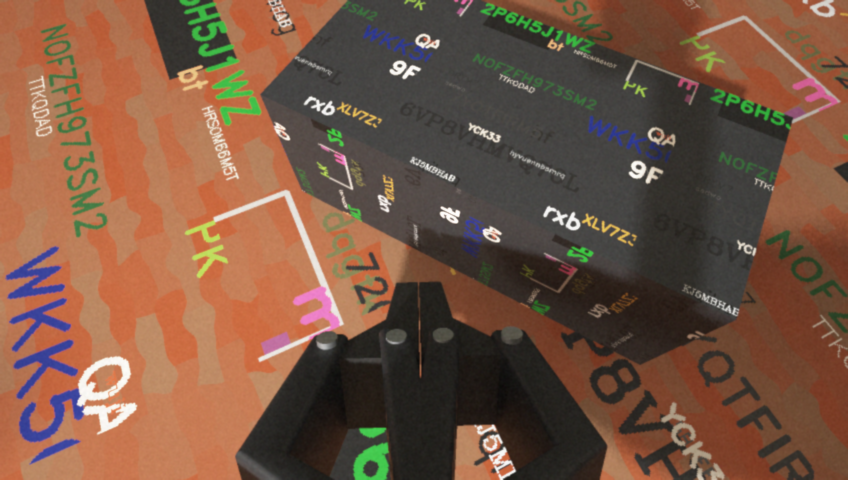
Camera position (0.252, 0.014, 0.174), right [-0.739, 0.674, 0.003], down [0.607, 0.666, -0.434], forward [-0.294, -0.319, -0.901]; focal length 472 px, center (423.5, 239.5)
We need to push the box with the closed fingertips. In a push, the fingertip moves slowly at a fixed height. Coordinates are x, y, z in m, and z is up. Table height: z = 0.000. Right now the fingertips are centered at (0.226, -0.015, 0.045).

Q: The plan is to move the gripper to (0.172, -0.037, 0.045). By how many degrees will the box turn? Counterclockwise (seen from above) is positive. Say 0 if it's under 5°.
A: 0

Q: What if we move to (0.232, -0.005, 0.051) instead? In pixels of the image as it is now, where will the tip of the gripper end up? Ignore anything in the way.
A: (431, 349)

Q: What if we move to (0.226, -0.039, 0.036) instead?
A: (369, 268)

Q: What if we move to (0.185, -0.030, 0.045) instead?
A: (482, 195)

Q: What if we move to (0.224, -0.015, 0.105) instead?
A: (427, 198)

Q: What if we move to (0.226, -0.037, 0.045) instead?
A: (368, 260)

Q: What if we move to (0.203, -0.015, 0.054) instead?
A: (481, 249)

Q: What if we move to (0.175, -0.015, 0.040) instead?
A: (536, 214)

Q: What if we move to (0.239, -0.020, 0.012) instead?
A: (382, 356)
